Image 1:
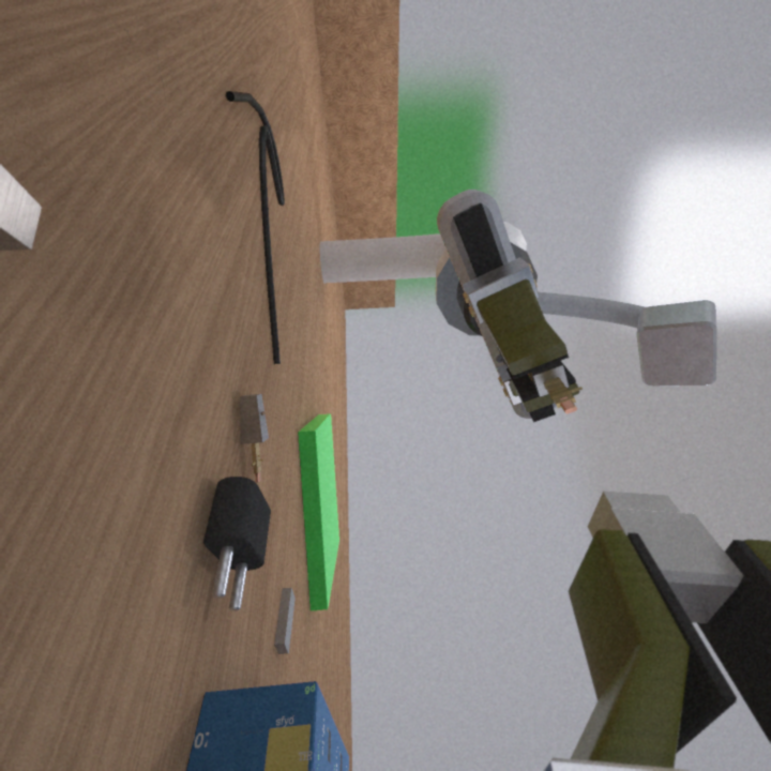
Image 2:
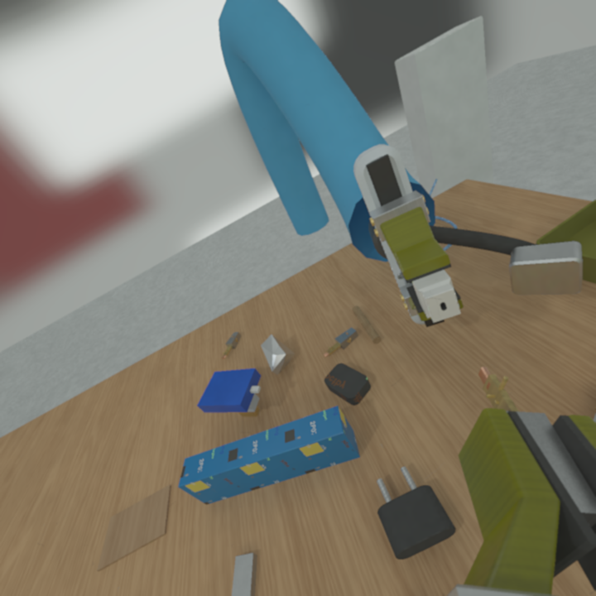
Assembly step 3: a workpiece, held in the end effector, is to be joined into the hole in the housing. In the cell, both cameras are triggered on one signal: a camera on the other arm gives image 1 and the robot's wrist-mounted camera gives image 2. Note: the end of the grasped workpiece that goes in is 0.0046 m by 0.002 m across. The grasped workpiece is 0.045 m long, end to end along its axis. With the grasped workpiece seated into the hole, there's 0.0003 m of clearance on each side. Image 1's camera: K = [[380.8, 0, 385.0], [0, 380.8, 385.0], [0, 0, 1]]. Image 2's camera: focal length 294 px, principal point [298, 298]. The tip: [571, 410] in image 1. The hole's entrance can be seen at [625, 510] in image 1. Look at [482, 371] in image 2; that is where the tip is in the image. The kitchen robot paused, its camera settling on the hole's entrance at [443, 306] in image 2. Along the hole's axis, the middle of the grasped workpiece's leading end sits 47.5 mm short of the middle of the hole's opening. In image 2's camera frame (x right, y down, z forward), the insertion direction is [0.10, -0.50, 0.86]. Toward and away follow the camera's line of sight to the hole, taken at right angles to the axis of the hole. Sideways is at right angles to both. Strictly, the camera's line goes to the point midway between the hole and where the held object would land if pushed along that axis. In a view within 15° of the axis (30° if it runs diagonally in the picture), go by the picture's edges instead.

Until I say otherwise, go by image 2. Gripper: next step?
Twist the workpiece 27 degrees counterclockwise, as seen from its tail end. Shift the workpiece 0.0006 m right and 0.0033 m away from the camera. Then slide it straight in.

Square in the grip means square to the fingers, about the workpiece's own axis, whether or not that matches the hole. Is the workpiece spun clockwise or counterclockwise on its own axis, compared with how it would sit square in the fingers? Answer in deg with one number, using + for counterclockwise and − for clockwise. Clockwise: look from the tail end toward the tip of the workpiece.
2
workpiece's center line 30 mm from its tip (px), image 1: [544, 371]
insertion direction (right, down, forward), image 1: [-0.06, 0.51, -0.86]
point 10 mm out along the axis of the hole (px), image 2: [450, 317]
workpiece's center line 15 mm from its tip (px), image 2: [504, 407]
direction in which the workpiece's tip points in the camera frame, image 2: [0.08, -0.52, 0.85]
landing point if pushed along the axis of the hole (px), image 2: [439, 302]
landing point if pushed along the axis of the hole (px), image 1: [636, 514]

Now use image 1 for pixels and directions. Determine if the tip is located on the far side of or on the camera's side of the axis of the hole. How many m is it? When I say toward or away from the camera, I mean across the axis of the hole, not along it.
far side, 0.0029 m

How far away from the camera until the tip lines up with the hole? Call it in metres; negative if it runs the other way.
-0.0029
